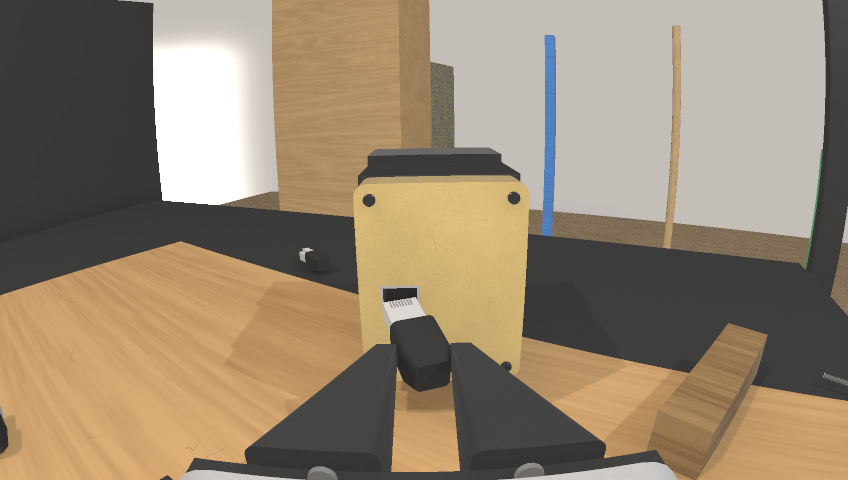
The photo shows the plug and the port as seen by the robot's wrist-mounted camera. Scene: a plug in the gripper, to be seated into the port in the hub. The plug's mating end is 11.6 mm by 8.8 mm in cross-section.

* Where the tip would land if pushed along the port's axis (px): (400, 297)
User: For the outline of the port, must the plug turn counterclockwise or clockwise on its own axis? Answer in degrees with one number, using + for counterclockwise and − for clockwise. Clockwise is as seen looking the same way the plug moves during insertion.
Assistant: 0
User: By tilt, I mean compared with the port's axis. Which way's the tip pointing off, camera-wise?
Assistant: Toward the camera.
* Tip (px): (399, 307)
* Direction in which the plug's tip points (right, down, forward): [-0.31, -0.45, 0.83]
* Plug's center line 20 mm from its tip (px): (416, 343)
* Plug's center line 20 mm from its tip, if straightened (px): (396, 333)
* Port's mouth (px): (400, 297)
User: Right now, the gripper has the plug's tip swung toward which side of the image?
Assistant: Left
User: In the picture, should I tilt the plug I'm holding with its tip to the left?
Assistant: No
